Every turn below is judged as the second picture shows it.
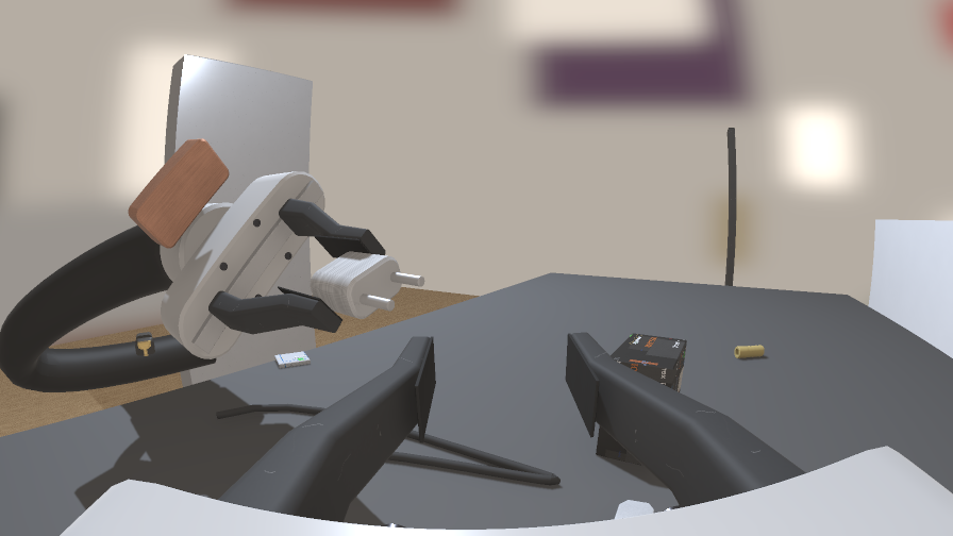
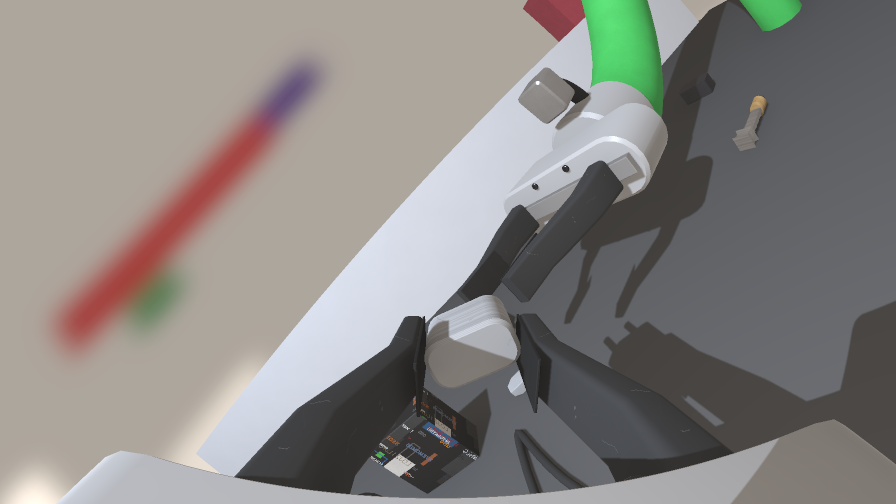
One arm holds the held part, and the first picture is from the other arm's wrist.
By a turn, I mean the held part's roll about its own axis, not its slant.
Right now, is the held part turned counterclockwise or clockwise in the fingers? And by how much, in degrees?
24° counterclockwise
